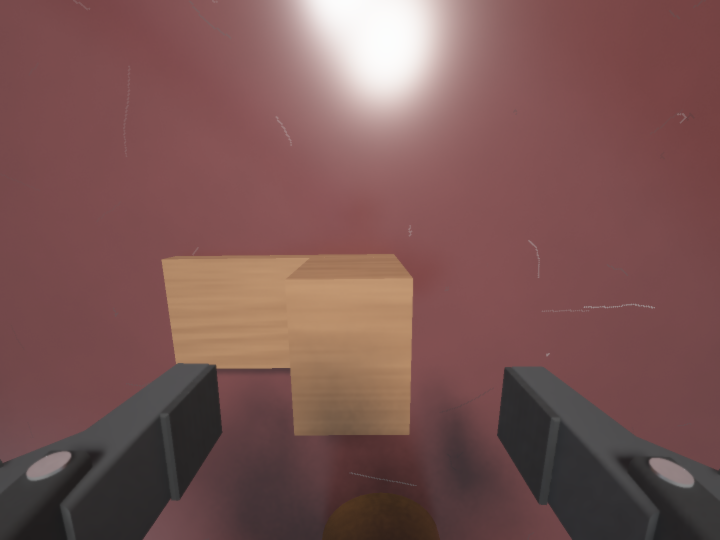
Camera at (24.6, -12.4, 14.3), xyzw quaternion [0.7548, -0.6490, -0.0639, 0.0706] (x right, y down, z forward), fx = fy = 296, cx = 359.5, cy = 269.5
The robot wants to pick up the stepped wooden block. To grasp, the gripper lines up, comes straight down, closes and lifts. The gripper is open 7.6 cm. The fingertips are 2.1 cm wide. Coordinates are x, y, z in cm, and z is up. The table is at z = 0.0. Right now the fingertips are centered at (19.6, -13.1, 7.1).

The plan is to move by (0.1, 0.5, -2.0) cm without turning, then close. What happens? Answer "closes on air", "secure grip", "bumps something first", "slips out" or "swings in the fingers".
secure grip

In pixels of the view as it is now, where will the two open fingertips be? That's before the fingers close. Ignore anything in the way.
(232, 357) and (458, 359)
